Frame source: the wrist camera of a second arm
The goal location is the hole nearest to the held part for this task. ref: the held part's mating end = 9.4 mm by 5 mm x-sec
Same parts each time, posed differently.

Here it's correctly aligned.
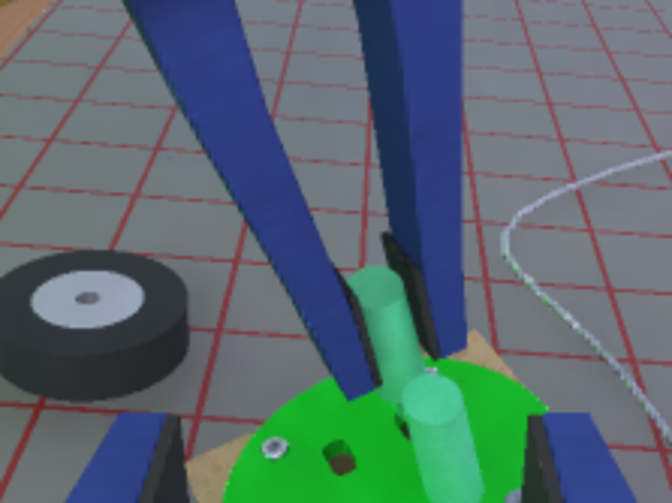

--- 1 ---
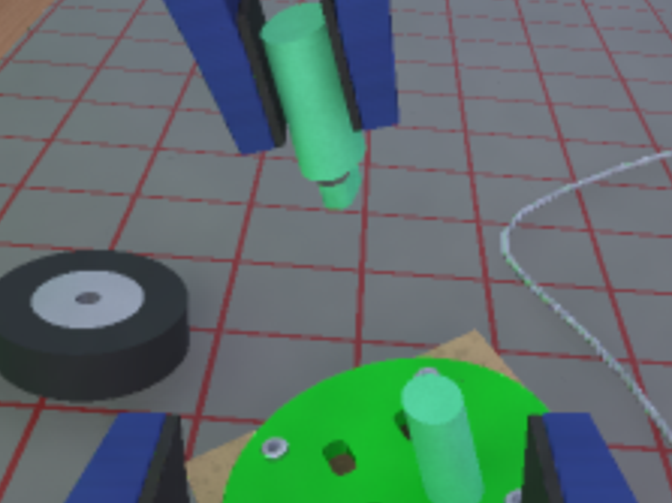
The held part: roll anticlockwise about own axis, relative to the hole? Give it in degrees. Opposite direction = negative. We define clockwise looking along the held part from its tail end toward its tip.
-38

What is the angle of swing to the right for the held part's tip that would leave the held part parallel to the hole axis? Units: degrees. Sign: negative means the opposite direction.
0

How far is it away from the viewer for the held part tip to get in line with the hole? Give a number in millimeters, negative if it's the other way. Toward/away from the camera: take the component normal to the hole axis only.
-1.1

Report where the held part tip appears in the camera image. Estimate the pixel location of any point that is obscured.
[343, 193]

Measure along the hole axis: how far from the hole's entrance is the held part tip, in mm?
55.6 mm
